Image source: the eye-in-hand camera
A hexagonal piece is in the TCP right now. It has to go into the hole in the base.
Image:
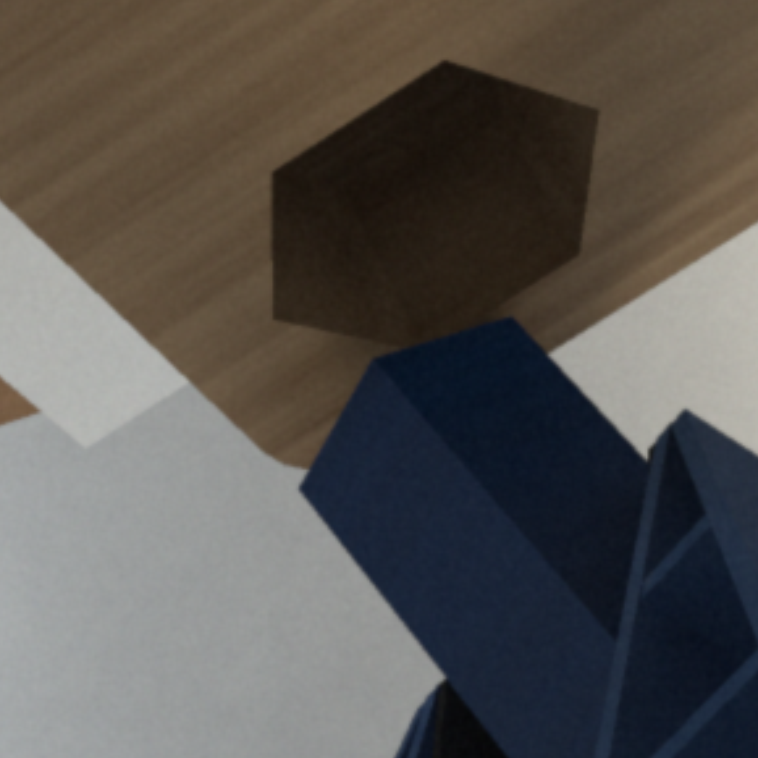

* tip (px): [435, 443]
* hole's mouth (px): [434, 215]
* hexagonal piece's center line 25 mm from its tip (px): [613, 651]
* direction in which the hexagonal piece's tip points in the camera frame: [-0.54, -0.64, 0.55]
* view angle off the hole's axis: 47 degrees
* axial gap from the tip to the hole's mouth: 3.8 mm
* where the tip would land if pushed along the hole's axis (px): [418, 407]

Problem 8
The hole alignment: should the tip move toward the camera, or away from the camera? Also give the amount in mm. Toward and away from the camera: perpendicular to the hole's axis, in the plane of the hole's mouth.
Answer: toward, 18.3 mm

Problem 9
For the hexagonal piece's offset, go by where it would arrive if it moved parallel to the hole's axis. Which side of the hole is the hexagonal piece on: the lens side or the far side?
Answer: the far side

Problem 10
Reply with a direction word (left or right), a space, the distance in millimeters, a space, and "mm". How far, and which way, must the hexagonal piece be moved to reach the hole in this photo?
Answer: right 7.4 mm

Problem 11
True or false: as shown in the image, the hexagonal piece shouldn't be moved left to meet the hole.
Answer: True

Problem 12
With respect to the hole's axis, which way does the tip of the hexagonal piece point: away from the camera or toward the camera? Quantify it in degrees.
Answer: away, 2 degrees

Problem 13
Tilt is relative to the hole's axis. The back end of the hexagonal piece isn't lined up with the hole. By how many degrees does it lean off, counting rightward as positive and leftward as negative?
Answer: +11°
